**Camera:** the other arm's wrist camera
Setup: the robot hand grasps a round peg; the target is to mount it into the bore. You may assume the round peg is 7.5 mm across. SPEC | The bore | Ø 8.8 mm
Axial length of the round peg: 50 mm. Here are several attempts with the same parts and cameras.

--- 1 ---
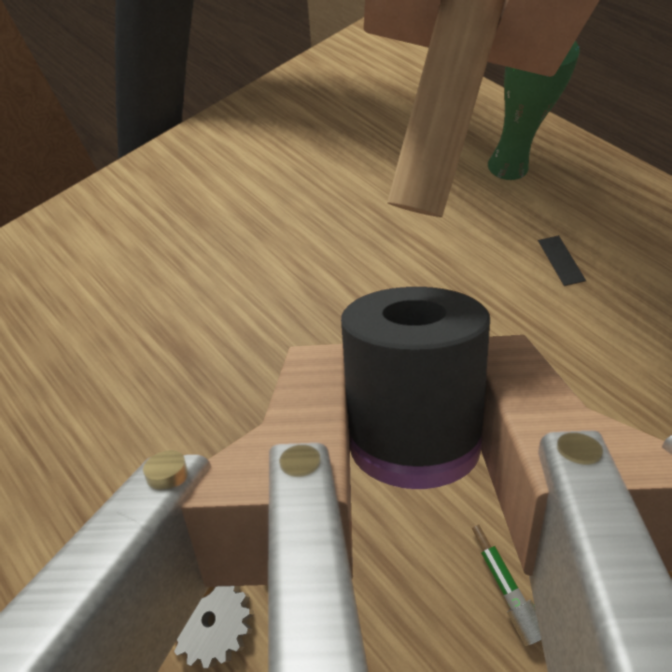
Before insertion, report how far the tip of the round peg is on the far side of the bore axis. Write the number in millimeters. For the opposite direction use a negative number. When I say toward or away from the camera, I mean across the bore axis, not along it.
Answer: 3.7
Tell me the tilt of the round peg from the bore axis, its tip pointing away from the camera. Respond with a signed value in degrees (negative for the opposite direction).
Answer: -18
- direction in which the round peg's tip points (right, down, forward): [-0.25, 0.95, 0.19]

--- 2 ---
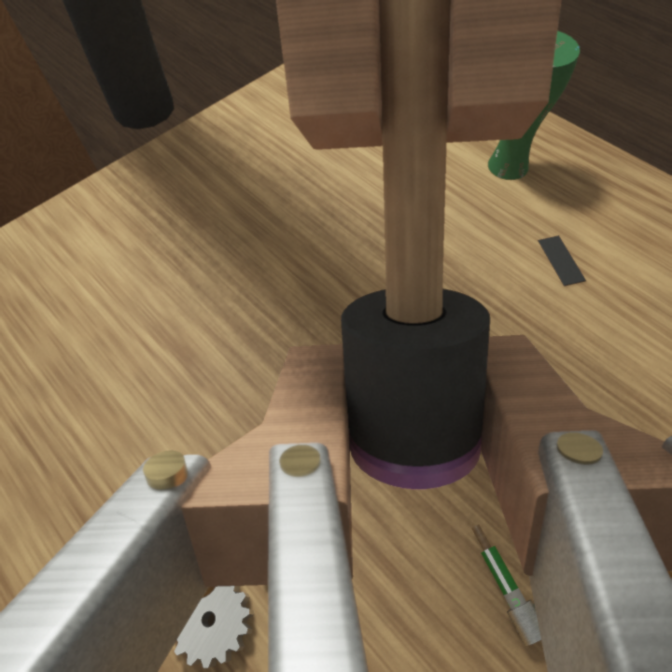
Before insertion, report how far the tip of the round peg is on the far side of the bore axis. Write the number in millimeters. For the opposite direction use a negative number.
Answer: 0.0
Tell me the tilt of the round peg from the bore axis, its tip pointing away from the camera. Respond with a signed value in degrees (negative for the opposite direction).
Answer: 0
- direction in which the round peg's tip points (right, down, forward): [0.07, 0.89, 0.44]

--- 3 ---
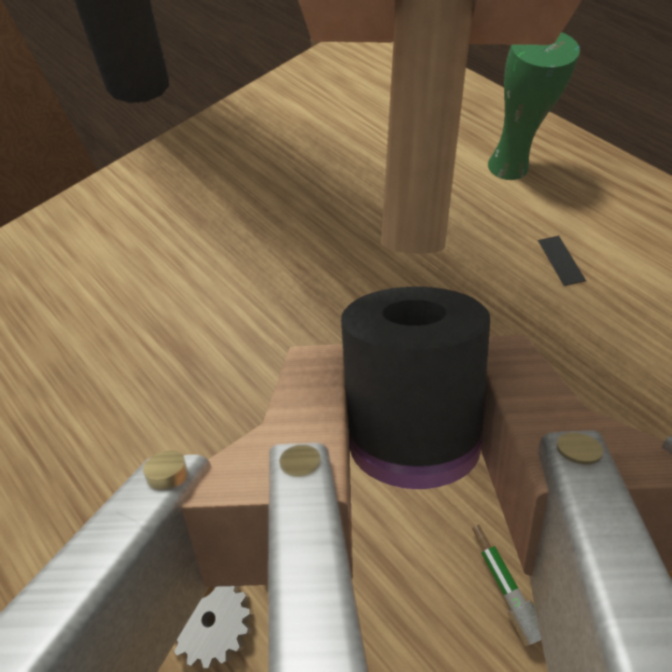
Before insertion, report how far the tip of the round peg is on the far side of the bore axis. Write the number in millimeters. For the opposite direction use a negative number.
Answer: -5.3
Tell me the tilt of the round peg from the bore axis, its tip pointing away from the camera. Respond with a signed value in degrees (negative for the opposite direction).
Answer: -1
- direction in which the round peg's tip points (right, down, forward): [-0.02, 0.90, 0.44]
